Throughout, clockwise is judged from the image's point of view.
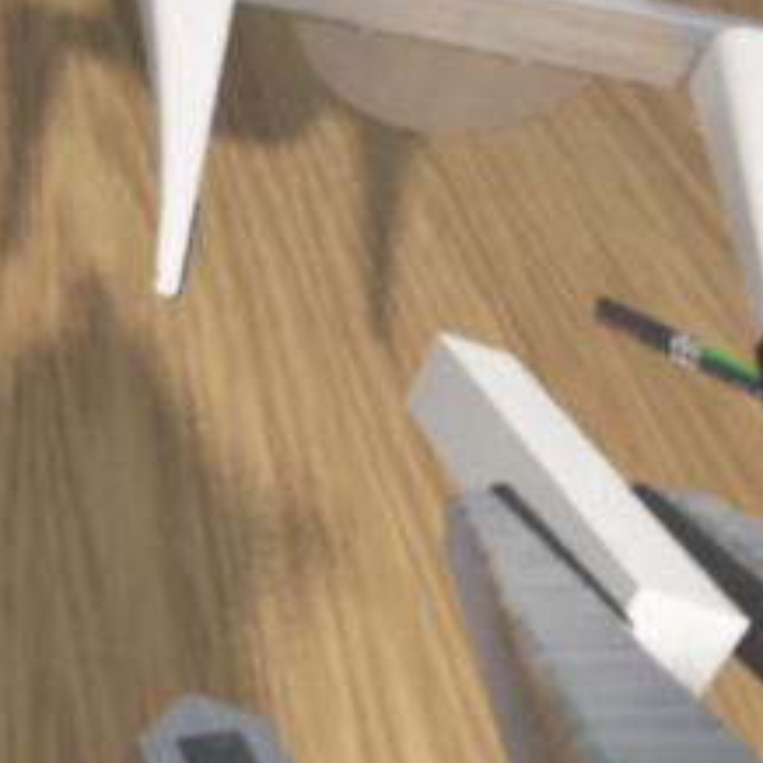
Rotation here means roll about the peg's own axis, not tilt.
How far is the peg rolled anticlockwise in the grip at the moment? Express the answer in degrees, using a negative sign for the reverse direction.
-18
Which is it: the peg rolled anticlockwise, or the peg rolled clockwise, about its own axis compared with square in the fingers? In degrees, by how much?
clockwise, 18°
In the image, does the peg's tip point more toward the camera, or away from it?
away
